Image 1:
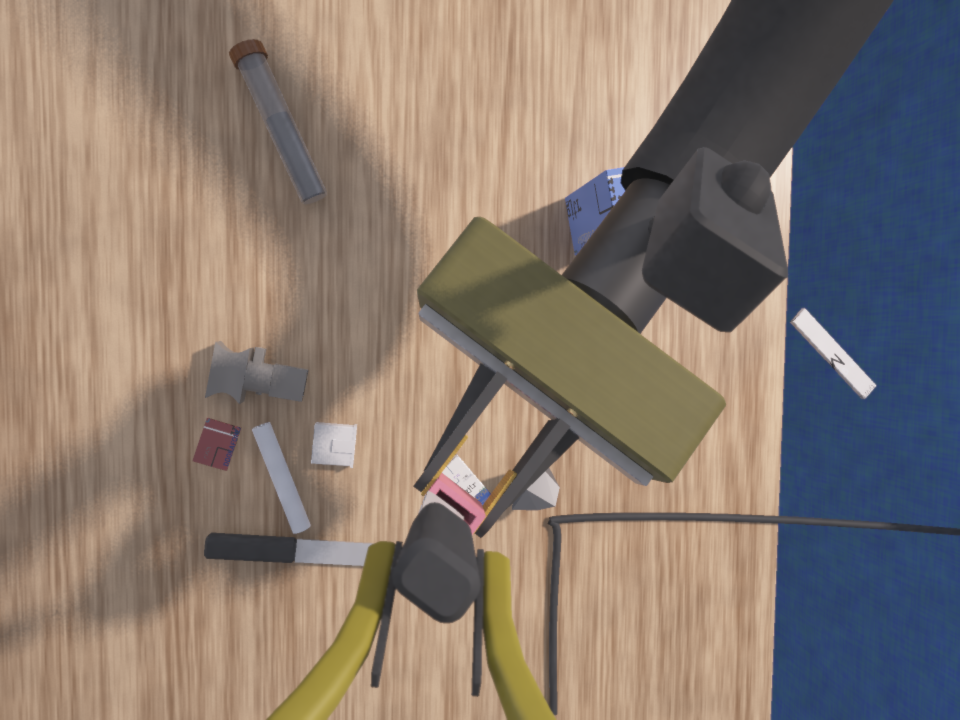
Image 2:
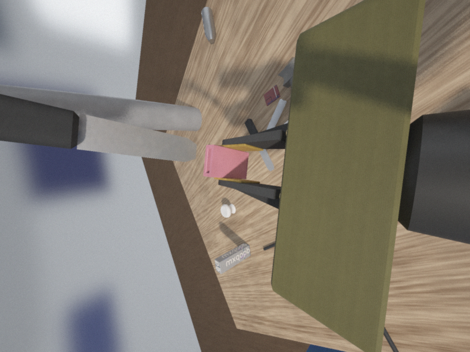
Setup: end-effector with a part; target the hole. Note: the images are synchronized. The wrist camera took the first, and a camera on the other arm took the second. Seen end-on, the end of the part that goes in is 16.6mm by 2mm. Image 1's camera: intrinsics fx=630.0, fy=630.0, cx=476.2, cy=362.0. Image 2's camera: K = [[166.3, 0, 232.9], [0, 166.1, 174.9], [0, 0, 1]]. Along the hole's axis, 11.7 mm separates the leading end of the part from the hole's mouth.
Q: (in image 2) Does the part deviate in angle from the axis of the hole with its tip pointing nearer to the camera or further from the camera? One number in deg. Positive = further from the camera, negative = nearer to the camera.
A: 0
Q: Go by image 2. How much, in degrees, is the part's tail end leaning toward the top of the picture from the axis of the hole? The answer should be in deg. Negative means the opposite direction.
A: 0
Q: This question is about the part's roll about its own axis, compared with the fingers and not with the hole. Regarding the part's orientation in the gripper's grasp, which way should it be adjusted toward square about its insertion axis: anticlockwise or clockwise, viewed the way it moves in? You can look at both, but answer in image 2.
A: Anticlockwise
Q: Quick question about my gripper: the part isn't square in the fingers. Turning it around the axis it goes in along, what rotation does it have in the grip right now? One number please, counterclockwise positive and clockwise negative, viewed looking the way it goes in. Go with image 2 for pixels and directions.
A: -31°
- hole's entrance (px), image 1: [454, 507]
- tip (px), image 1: [444, 503]
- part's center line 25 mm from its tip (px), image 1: [443, 512]
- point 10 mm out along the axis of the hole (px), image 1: [454, 510]
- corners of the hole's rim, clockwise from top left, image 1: [439, 489], [475, 517], [469, 525], [433, 497]
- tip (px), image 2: [195, 151]
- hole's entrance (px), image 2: [208, 160]
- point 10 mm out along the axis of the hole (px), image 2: [197, 159]
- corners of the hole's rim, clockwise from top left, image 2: [207, 148], [211, 148], [208, 172], [205, 172]
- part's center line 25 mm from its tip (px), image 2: [160, 145]
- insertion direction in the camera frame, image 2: [0.72, 0.05, 0.69]
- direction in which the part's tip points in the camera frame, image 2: [0.72, 0.05, 0.69]
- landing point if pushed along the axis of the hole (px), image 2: [209, 154]
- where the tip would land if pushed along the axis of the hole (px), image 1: [444, 499]
